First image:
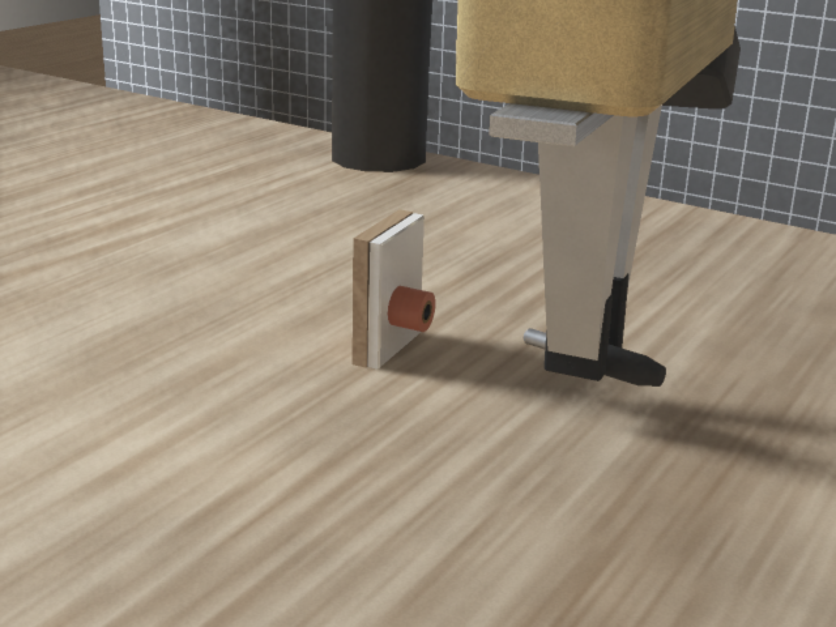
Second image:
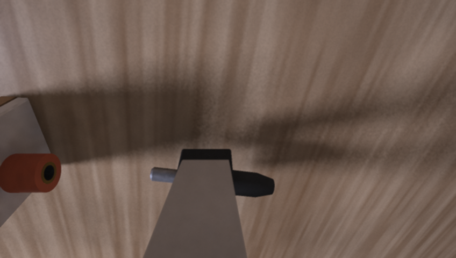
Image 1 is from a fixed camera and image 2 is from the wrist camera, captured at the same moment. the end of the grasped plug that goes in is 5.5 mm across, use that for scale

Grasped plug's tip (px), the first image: [526, 335]
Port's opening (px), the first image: [427, 312]
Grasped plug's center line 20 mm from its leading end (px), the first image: [578, 351]
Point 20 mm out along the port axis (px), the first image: [479, 323]
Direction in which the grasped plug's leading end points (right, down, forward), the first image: [-0.83, -0.26, 0.50]
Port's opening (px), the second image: [49, 172]
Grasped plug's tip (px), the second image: [151, 173]
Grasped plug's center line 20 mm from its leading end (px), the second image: [201, 179]
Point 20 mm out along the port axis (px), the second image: [103, 172]
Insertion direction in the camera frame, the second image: [-1.00, -0.01, -0.07]
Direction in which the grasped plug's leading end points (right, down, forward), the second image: [-0.98, -0.14, -0.15]
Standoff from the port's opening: 38 mm
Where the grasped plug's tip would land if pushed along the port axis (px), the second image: [50, 174]
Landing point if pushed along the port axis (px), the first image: [426, 313]
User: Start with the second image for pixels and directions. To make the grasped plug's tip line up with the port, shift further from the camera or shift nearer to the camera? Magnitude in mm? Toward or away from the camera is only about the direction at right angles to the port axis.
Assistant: 1 mm nearer
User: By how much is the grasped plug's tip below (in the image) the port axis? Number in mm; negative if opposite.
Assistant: 1
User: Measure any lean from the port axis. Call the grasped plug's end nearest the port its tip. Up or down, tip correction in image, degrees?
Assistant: Down 7°
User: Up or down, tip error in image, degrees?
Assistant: Up 7°
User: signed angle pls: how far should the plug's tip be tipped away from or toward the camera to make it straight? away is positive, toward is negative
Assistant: +6°
